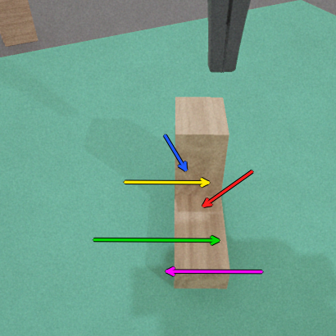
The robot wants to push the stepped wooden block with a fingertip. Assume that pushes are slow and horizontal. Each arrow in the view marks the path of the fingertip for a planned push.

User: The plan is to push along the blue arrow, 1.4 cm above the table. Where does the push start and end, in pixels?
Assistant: From (165, 135) to (185, 169)

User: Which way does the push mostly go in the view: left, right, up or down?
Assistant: down

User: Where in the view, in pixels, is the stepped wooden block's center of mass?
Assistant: (198, 178)

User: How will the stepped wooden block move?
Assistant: It slides along with almost no turn.
